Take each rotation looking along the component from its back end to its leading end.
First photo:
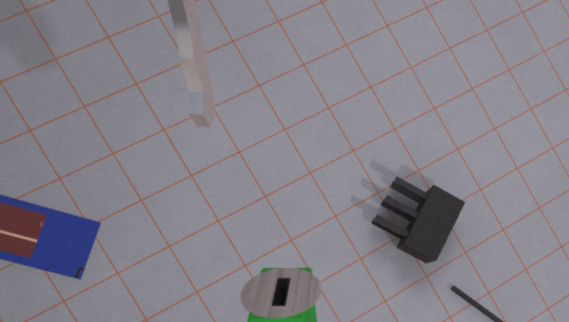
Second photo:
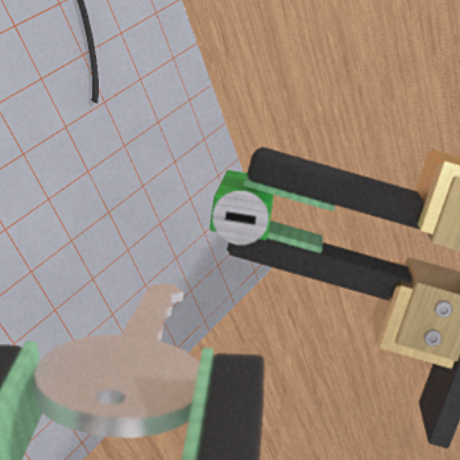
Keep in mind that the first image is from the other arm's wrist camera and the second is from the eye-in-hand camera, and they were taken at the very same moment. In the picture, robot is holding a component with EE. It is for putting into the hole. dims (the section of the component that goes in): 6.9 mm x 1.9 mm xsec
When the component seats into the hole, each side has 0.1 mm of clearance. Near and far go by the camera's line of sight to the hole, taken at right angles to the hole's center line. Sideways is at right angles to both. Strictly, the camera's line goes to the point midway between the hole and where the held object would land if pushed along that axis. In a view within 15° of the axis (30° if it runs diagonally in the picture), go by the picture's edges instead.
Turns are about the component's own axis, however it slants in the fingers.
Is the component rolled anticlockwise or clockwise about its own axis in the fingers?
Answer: clockwise

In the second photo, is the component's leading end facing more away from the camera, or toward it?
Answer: away
